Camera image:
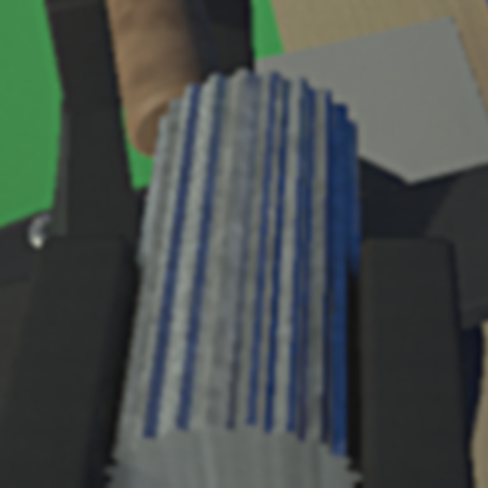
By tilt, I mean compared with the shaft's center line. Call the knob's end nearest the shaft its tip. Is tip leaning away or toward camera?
toward
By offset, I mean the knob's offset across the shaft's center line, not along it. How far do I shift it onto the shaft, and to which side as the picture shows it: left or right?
6 mm to the left
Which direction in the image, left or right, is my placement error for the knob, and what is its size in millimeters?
Right, 6 mm
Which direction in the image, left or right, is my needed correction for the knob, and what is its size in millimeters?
Left, 6 mm
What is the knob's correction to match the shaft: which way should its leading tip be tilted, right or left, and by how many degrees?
Left, 17 degrees
